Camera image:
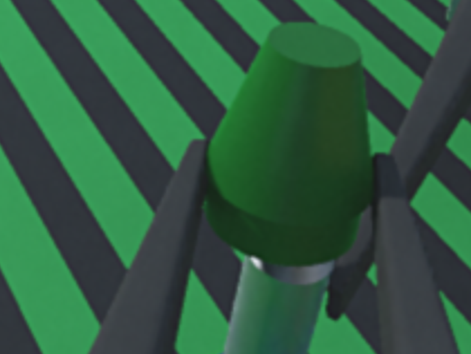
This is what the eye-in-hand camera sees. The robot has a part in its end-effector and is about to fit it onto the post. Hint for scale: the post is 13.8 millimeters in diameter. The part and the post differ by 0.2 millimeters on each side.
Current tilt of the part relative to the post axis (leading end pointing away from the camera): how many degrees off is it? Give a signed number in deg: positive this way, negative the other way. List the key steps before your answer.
If it were straight, the part would be seen about 47° from end-on
It's seen about 54° from end-on
Its rear end leans 54 - 47 = 7° away from the camera, so its leading end points towards the camera
Answer: -7
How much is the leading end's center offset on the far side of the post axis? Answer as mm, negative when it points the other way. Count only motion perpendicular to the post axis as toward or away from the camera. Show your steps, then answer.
Leading end at [280, 216], post at [293, 241]
Gap along the axis ≈ 4.9 mm
Pushed straight on, it lands at [275, 239]
Its miss has a component of 3.2 px towards the camera
Scale that way ≈ 4.57 px/mm
Offset = 3.2 / 4.57 = 0.7 mm
Answer: -0.7
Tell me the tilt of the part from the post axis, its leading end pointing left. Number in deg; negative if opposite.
-2
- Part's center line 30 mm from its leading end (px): [314, 44]
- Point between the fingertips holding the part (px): [290, 165]
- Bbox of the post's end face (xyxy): [263, 218, 324, 265]
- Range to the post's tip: 16.7 cm
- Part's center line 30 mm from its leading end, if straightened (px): [318, 59]
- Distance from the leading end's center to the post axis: 3.0 mm
